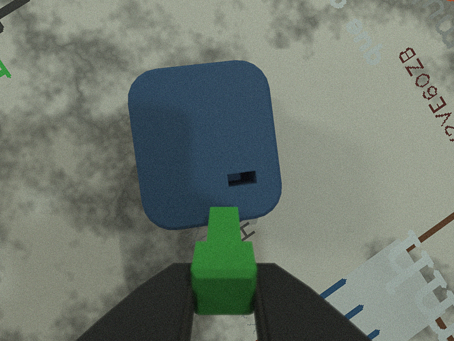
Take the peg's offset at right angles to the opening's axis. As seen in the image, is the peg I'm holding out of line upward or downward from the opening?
downward

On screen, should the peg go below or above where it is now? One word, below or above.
above

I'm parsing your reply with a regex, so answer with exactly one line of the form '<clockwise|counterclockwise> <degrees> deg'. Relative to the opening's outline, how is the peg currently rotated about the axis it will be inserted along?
clockwise 7.0 deg

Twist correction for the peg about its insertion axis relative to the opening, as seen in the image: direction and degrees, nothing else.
counterclockwise 7.0°

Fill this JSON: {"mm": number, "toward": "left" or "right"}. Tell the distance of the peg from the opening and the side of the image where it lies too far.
{"mm": 6, "toward": "left"}

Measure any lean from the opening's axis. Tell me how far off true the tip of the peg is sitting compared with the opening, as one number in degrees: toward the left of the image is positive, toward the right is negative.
-2.9°

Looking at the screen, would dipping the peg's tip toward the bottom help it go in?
Yes

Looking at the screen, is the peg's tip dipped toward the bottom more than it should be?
No
